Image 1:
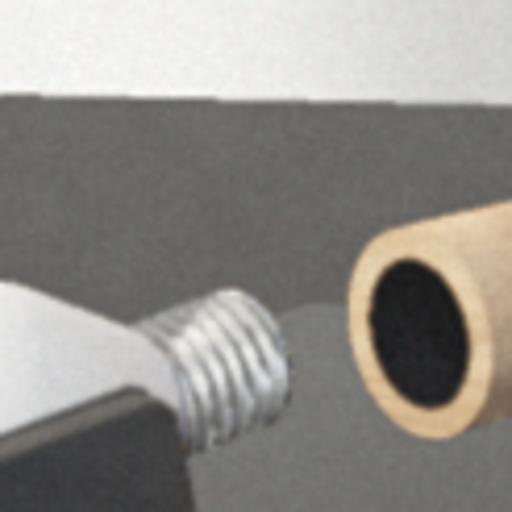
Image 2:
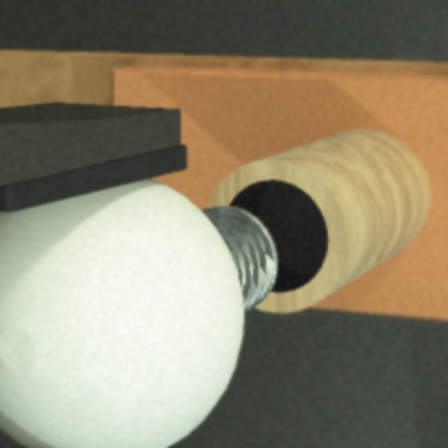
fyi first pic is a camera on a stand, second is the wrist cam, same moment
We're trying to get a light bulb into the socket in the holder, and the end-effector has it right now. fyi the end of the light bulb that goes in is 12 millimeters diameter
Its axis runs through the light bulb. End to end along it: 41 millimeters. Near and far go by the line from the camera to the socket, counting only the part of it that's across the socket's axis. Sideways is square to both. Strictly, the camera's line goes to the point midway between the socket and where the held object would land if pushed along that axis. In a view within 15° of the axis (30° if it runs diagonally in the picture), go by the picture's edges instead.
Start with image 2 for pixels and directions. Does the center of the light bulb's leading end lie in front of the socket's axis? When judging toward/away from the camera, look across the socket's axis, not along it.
yes
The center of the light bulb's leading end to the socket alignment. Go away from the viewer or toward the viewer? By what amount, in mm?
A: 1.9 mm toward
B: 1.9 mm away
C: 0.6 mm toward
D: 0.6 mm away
B
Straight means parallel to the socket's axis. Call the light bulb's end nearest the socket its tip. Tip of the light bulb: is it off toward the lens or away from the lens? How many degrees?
Toward the lens, 5°
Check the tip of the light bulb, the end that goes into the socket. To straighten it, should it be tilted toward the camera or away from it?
Away from it
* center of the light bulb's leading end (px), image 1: (248, 357)
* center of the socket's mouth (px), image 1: (418, 334)
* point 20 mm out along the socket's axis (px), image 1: (241, 383)
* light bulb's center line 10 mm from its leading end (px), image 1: (156, 393)
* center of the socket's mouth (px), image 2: (274, 236)
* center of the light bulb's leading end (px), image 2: (231, 257)
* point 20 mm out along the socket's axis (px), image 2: (210, 265)
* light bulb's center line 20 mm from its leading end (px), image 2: (139, 296)
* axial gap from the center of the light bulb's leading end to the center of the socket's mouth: 18.4 mm
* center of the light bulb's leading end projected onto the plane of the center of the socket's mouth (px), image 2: (288, 231)
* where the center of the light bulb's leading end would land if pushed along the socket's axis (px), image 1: (411, 314)
